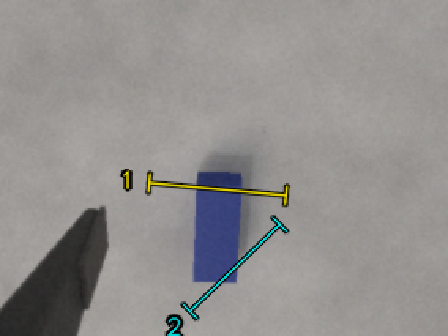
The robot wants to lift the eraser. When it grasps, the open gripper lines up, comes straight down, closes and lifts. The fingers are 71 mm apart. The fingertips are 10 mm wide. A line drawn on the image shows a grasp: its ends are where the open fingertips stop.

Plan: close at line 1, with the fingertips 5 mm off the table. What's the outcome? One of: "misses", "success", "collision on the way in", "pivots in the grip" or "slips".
success
